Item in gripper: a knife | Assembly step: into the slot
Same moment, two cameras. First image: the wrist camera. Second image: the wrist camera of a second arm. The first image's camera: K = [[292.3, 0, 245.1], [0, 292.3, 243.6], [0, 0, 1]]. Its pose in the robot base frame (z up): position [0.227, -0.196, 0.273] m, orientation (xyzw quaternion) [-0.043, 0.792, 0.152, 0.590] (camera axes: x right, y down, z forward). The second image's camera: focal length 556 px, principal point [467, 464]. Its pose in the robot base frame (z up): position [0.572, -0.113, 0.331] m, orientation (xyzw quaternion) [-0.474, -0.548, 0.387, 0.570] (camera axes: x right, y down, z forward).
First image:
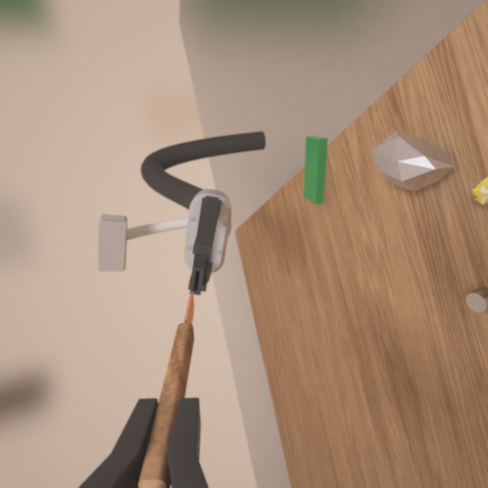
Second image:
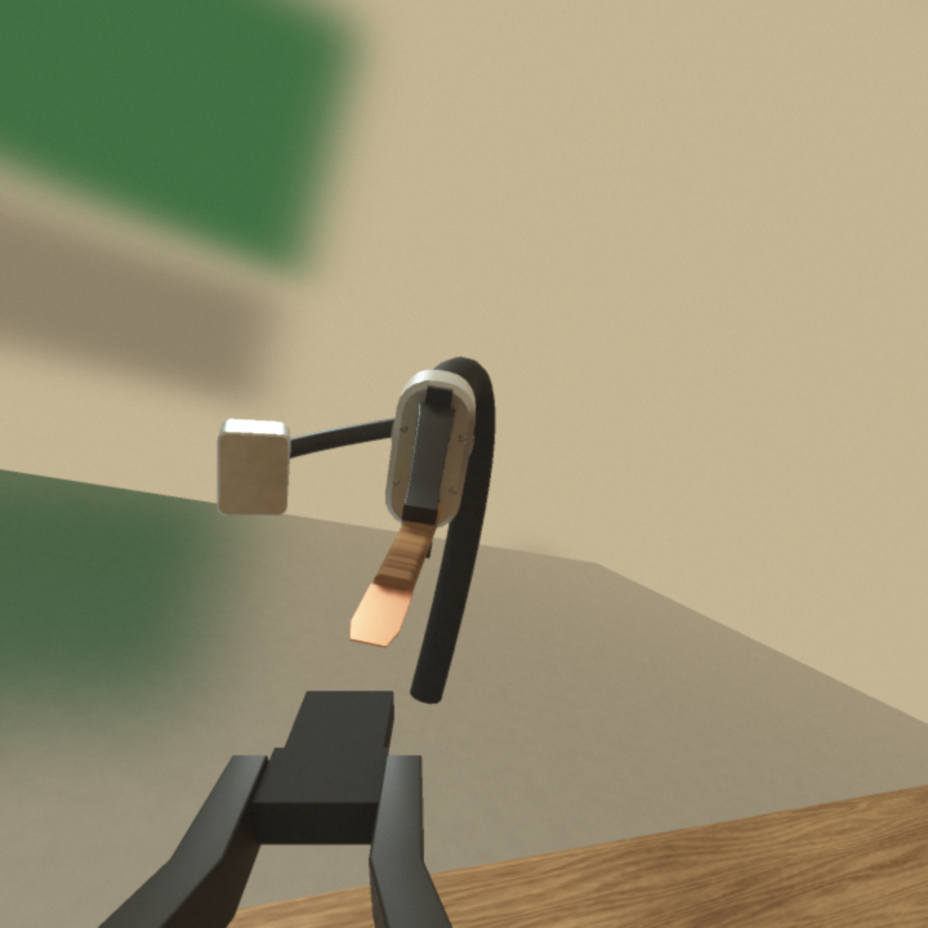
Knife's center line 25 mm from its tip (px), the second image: [387, 599]
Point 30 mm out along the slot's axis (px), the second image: [370, 634]
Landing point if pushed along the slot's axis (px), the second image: [351, 704]
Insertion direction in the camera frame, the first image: [-0.06, -0.32, 0.95]
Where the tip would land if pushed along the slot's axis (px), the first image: [196, 281]
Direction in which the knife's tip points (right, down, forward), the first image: [-0.04, -0.41, 0.91]
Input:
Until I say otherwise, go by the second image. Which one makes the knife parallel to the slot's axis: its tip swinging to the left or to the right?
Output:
Right
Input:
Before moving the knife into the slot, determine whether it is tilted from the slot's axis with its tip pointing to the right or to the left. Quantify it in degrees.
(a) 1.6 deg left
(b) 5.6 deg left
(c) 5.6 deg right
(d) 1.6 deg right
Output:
b
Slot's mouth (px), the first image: [196, 281]
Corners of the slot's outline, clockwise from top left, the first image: [196, 271], [199, 271], [197, 291], [194, 291]
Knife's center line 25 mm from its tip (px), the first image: [188, 323]
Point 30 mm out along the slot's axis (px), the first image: [192, 301]
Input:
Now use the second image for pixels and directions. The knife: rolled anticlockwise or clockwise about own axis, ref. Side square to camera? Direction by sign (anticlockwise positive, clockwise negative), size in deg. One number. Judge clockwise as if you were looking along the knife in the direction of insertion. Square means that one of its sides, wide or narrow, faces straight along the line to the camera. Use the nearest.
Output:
-13.5
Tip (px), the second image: [368, 643]
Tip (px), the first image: [193, 298]
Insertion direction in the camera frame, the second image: [0.00, 0.30, -0.95]
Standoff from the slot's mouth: 25.8 mm
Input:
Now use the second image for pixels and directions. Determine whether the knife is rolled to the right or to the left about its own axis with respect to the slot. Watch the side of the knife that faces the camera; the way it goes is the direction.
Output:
Right
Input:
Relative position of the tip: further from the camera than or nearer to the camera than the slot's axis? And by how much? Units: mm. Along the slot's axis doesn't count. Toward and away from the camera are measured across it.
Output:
0.1 mm further
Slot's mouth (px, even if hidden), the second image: [350, 704]
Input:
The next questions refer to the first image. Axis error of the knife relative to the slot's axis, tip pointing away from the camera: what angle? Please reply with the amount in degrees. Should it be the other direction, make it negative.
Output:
-5.8
